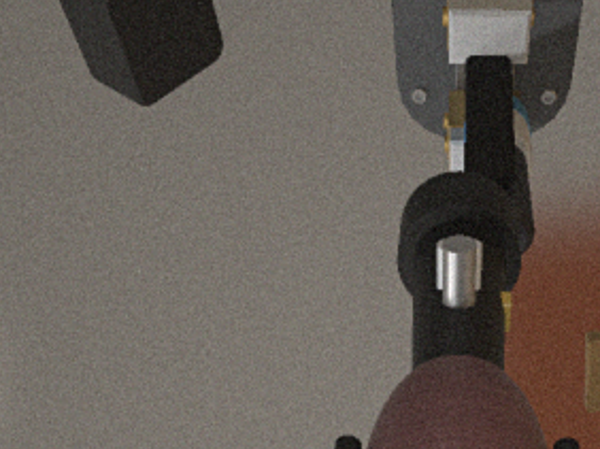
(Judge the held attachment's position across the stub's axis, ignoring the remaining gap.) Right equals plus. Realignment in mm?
9.8 mm
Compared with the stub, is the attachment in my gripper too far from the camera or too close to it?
It's too close to the camera.
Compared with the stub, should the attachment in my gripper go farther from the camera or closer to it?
It should go farther from the camera.
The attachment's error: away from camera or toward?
Toward the camera.
